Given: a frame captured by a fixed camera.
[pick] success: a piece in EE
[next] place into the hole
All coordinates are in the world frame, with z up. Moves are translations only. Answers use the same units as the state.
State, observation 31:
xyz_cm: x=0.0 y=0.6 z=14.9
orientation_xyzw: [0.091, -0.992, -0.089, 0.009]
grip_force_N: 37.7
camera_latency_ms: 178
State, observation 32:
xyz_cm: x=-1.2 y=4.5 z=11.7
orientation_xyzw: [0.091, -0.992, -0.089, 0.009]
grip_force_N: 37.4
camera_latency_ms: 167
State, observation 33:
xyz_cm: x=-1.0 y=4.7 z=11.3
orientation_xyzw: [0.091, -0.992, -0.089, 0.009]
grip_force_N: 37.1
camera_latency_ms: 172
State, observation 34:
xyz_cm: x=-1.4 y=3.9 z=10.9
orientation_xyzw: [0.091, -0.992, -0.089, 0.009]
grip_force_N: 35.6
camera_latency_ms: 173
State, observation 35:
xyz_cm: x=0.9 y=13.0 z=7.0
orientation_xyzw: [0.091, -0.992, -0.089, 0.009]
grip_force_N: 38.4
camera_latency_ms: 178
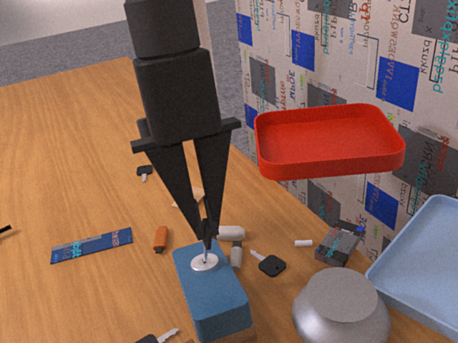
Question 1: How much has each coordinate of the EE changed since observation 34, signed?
x=2.3 y=9.1 z=-3.9
